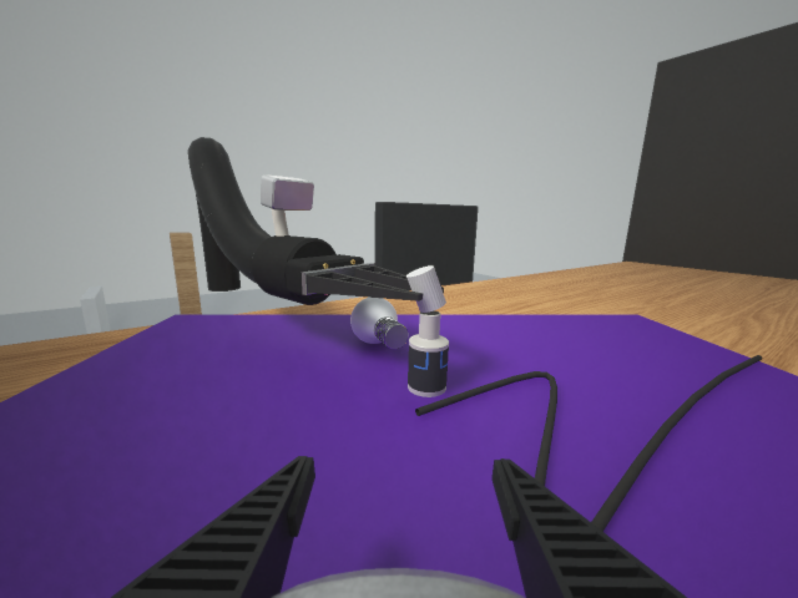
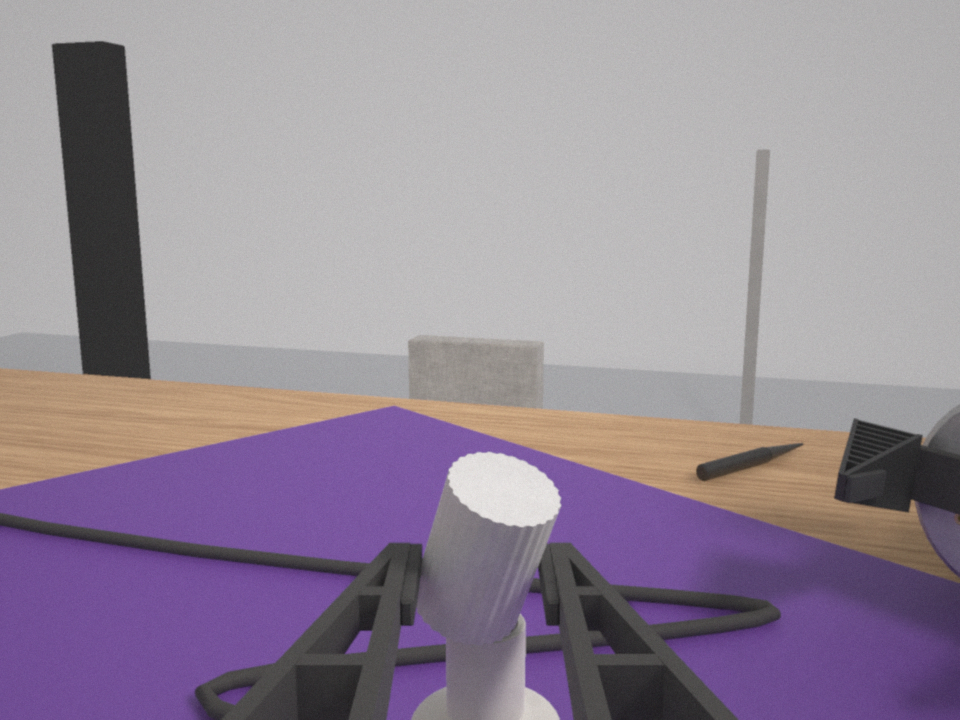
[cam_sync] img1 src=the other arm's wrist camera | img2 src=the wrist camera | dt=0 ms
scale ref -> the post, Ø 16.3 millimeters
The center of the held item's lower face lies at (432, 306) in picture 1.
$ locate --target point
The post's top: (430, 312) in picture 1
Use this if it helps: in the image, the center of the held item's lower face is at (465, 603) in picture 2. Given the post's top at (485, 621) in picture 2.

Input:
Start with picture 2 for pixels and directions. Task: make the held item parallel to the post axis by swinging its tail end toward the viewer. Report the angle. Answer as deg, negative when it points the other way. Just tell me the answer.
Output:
-16.7
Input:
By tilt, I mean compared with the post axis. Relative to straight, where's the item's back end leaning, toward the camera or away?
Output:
It's leaning toward the camera.
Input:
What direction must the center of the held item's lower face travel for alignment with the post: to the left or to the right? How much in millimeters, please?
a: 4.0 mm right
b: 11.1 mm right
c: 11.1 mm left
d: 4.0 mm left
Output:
a
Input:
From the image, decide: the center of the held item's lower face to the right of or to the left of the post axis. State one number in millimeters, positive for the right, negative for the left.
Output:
-4.0
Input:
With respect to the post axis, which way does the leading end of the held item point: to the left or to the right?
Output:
Left
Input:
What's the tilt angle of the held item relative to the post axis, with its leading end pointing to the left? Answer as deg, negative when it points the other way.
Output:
+14.5
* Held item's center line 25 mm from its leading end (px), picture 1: (422, 277)
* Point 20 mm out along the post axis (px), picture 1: (431, 287)
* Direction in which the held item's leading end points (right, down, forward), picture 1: [0.35, 0.90, 0.25]
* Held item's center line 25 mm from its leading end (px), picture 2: (497, 507)
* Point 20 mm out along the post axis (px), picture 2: (485, 529)
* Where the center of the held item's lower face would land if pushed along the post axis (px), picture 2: (465, 622)
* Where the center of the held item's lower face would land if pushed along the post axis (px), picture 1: (432, 311)
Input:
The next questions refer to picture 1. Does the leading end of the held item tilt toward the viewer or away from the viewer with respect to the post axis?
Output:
Away
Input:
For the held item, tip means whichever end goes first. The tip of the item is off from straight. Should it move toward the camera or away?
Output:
toward
